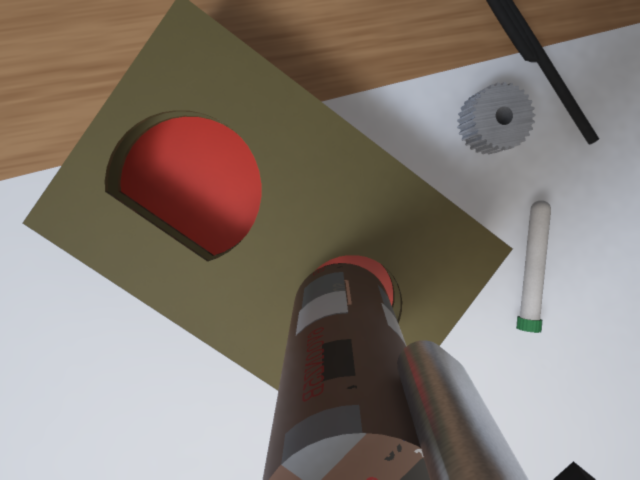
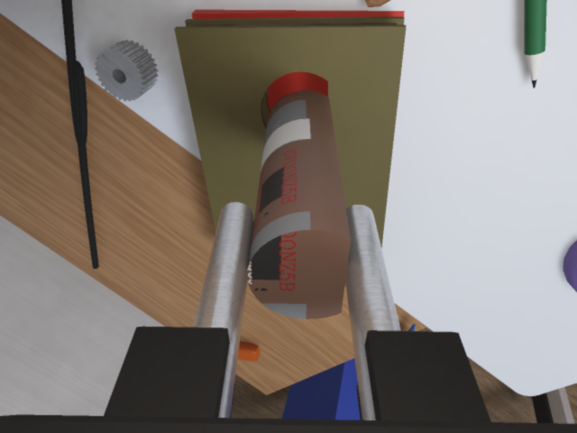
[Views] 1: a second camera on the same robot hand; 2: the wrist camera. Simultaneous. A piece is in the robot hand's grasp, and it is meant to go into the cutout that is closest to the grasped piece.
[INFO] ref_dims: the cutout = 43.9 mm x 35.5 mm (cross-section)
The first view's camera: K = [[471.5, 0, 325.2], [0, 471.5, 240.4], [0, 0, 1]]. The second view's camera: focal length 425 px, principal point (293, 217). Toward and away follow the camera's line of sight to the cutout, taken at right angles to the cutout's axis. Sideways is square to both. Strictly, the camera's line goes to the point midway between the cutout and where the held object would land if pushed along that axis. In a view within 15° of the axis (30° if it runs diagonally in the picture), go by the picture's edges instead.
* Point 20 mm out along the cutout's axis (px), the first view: (358, 319)
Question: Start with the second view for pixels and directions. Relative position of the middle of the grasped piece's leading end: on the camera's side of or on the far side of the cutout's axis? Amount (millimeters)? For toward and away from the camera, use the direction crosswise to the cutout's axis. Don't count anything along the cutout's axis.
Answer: 3 mm to the far side
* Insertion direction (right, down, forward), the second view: [0.15, -0.61, 0.78]
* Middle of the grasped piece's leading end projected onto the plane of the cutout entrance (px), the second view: (306, 121)
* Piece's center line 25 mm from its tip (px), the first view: (343, 335)
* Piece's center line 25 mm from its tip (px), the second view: (305, 151)
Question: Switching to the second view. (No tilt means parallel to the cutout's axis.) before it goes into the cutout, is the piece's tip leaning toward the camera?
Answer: no
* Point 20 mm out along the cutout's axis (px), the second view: (296, 131)
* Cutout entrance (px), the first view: (351, 306)
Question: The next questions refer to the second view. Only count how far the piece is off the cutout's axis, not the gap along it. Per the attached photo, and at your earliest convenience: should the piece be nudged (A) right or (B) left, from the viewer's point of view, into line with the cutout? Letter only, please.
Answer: B
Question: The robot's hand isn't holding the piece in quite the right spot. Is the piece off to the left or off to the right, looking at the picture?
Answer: It's off to the right.
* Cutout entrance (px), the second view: (302, 113)
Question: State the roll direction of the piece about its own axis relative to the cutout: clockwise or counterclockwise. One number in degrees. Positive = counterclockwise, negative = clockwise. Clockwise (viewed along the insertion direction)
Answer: -4
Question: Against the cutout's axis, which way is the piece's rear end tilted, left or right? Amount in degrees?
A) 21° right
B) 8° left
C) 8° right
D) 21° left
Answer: C
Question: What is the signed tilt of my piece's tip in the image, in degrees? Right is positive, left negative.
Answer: -8°
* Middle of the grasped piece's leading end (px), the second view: (305, 127)
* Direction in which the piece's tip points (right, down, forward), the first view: [0.00, -0.24, 0.97]
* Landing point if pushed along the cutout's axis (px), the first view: (339, 304)
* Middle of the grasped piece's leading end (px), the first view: (341, 308)
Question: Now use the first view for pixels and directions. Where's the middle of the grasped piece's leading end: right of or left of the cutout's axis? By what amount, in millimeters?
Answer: 4 mm left
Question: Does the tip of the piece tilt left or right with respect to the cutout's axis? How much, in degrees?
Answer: 7° right
